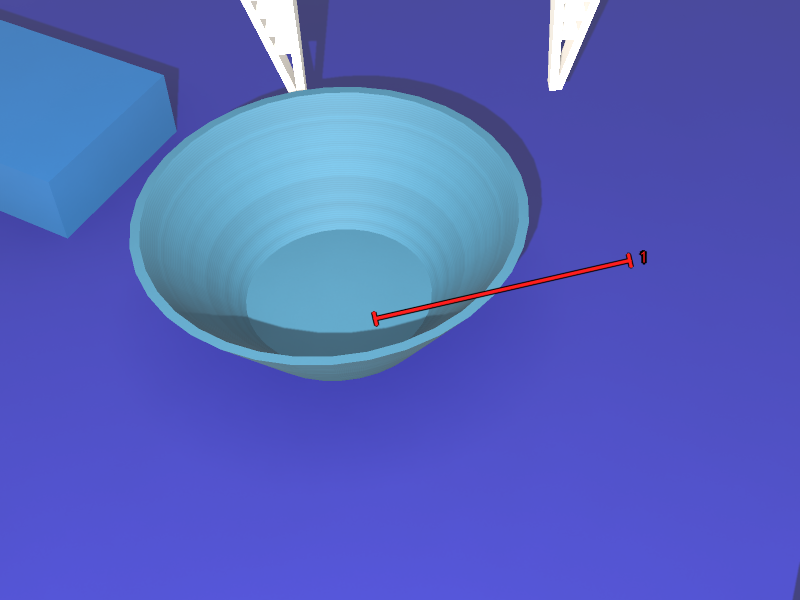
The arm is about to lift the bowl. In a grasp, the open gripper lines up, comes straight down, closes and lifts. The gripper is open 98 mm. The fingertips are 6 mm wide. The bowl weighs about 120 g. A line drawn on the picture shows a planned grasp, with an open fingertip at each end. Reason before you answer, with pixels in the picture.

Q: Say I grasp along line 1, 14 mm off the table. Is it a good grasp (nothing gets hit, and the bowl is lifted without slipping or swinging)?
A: Open fingertips: (375, 318) and (629, 260)
Way in: clear.
The fingers overlap it by 33 mm from their tips.
Width at the pads: 32 mm
Once gripped, the pads press on it about 25° from head-on.
Weight: about 120 g
Center of mass: (335, 264), 58 mm horizontally from the middle of where it's gripped
That's more twist than the pads can resist.
Answer: No
